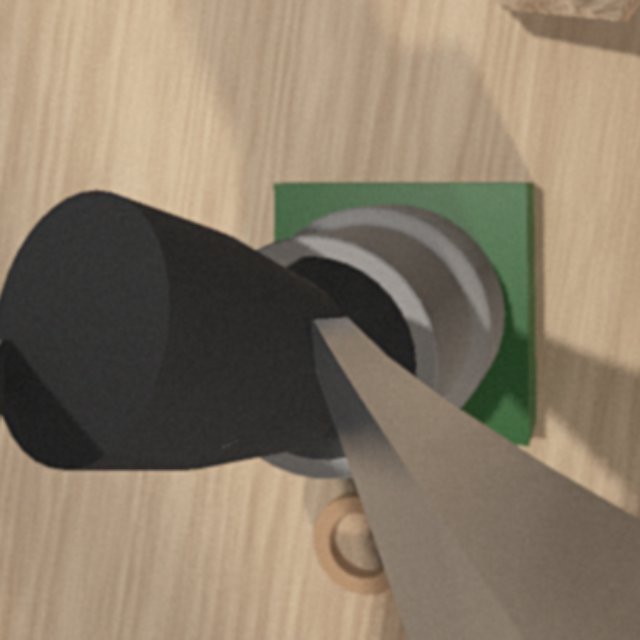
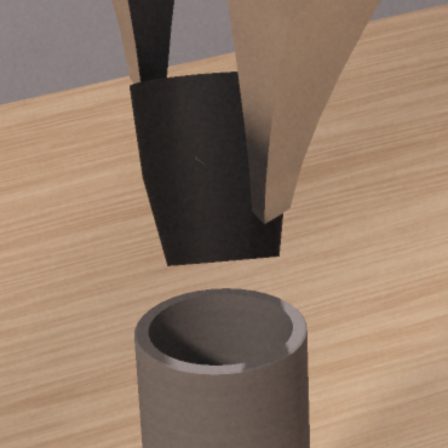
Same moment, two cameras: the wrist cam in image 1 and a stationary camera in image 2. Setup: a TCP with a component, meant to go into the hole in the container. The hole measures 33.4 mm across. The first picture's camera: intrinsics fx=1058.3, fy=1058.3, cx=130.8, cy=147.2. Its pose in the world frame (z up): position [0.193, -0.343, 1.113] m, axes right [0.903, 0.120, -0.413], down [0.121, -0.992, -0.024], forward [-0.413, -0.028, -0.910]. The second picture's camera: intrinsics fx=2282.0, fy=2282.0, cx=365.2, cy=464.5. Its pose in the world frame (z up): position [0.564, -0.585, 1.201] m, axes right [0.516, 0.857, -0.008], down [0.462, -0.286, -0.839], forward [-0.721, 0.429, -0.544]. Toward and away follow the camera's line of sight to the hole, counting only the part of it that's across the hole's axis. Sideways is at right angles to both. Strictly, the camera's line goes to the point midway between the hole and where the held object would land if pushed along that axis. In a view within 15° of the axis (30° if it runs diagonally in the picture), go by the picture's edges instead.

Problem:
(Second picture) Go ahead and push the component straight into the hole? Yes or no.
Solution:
No. Swing the component's rear end 2° right and 28° closer to the camera, pivoting on its leading end. Move the component 1.4 mm left and 1.0 mm closer to the camera. Then push it straight in.
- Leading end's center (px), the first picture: [283, 363]
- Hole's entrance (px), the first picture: [313, 357]
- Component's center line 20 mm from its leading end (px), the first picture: [189, 346]
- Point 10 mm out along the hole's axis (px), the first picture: [296, 367]
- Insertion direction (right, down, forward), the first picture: [0.41, 0.02, 0.91]
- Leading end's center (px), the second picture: [223, 261]
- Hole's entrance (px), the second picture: [220, 328]
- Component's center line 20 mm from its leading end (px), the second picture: [215, 173]
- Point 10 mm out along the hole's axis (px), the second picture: [218, 290]
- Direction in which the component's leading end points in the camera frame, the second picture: [0.09, 0.99, 0.09]
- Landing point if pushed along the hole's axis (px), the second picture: [226, 326]
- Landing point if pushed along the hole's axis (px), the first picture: [312, 347]
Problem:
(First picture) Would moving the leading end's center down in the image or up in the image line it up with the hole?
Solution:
Down
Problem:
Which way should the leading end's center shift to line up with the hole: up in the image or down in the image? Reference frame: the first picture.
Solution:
Down
